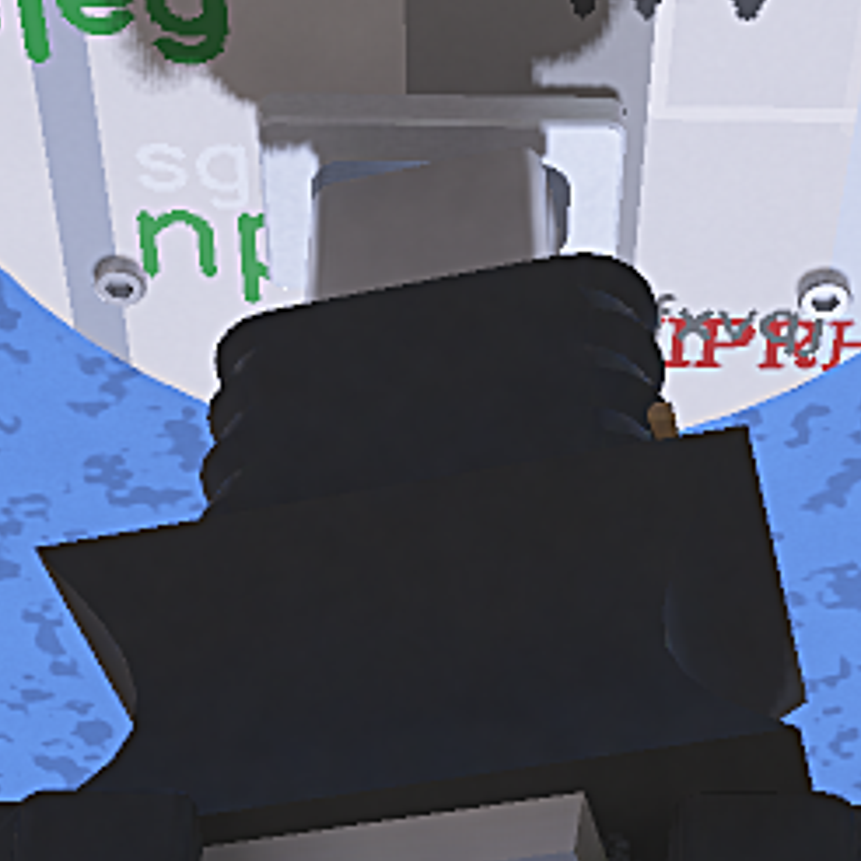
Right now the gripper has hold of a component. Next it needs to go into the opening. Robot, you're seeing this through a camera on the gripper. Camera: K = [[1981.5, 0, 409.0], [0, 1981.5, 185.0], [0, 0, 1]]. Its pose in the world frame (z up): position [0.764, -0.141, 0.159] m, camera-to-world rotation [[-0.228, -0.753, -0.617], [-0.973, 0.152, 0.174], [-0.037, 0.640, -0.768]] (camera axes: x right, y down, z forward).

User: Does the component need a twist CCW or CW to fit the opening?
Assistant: It needs a 14° twist CW.

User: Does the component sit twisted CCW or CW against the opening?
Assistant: It sits twisted 14° CCW.

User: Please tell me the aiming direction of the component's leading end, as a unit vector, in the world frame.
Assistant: [-0.02, 0.03, -1.00]

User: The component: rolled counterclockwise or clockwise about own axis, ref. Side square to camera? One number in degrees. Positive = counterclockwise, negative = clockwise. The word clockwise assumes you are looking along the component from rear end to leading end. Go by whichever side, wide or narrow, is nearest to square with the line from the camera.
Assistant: 14

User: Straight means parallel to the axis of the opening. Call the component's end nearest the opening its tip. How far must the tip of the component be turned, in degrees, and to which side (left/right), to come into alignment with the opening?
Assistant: 2 degrees, right

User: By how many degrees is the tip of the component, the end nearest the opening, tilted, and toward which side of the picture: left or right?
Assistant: 2° to the left

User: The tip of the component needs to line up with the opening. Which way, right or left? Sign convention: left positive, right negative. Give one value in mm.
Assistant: -0.5

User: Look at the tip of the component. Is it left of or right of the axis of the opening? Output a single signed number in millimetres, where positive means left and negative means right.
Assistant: 0.5

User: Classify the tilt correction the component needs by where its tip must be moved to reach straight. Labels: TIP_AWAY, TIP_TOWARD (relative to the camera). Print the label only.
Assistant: TIP_TOWARD

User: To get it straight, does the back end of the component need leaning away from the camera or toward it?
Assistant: Away from the camera

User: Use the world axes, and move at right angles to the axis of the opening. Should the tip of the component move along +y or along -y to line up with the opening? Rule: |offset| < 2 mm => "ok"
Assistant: ok

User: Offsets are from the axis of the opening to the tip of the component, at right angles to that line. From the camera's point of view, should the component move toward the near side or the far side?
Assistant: Toward the far side.

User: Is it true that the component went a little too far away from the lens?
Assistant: No

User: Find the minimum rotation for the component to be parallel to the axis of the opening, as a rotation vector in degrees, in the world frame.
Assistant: [-2, -1, 0]
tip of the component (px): (434, 201)
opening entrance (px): (440, 211)
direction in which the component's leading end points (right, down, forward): [0.01, -0.62, 0.78]
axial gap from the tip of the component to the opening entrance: 4.5 mm
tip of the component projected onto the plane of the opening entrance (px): (435, 164)
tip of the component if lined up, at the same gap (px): (439, 248)
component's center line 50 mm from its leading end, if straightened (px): (409, 763)
